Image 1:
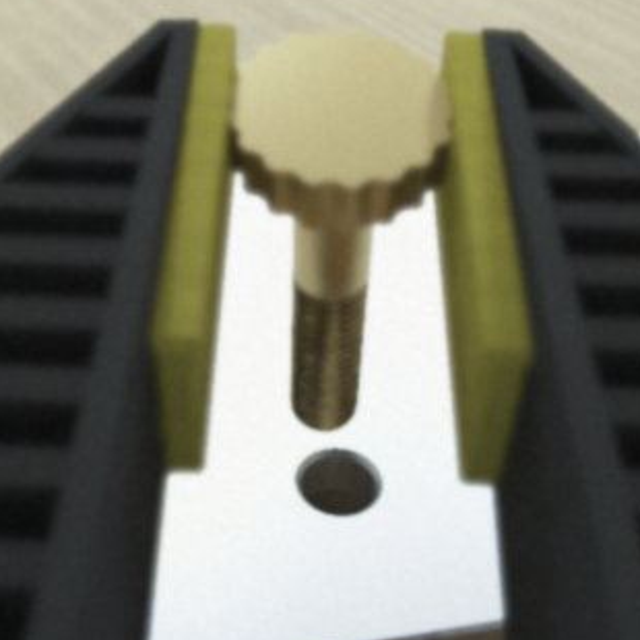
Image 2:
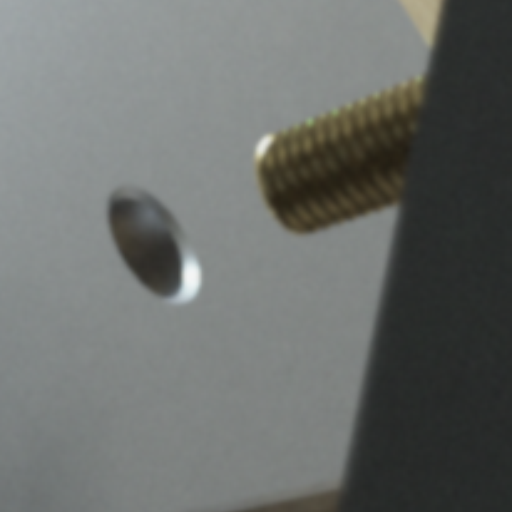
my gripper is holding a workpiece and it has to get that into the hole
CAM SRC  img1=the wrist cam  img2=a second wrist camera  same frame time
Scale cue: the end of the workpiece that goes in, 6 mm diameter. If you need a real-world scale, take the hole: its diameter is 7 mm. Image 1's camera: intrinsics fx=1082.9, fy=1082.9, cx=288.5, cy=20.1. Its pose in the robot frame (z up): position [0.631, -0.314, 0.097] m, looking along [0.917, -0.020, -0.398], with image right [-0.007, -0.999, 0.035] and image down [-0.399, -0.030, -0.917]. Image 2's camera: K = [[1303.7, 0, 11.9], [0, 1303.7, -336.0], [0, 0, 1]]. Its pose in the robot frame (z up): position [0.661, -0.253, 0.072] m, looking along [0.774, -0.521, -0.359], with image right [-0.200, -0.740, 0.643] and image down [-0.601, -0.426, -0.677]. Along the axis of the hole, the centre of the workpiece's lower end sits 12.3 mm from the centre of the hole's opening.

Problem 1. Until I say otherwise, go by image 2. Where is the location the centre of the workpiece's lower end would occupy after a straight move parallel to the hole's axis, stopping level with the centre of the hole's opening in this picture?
(146, 288)
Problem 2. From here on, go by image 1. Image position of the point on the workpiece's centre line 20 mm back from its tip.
(332, 242)
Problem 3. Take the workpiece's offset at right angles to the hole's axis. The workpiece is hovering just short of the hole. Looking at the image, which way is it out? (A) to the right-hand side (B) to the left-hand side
B
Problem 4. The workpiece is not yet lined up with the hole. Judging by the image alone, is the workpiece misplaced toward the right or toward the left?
Toward the left
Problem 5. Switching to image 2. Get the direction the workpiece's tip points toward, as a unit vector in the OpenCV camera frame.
[-0.65, 0.51, 0.56]
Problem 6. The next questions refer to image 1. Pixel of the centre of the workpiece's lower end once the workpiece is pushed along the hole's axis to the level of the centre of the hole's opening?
(316, 512)
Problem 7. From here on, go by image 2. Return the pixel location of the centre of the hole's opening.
(152, 242)
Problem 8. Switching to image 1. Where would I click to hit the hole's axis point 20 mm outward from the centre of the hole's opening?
(351, 298)
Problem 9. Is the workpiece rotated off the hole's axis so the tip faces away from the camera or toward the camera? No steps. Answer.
away
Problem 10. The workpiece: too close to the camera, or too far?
Too close
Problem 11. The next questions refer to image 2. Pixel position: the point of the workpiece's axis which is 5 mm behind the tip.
(351, 161)
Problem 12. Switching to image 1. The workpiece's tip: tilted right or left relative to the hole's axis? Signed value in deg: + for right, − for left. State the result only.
0
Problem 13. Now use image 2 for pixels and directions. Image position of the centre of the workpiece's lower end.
(285, 185)
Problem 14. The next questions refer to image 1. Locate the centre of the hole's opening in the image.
(338, 480)
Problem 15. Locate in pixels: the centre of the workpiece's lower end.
(323, 402)
